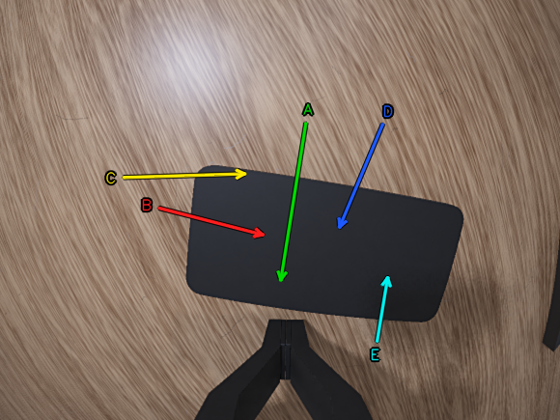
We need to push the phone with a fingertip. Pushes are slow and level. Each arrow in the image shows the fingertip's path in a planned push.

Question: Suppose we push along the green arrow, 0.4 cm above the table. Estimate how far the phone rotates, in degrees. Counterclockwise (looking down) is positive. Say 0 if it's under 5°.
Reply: 40
